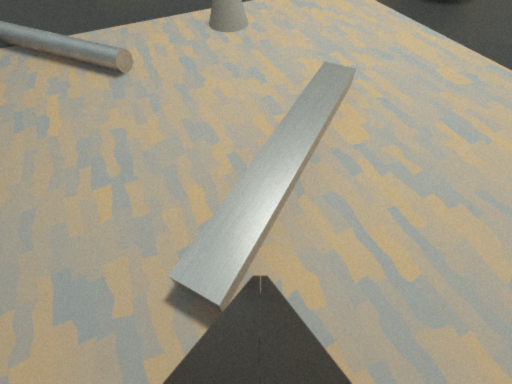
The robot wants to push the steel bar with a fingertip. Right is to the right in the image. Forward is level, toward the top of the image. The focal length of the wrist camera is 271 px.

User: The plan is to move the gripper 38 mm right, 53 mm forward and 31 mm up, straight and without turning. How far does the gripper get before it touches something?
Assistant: All the way
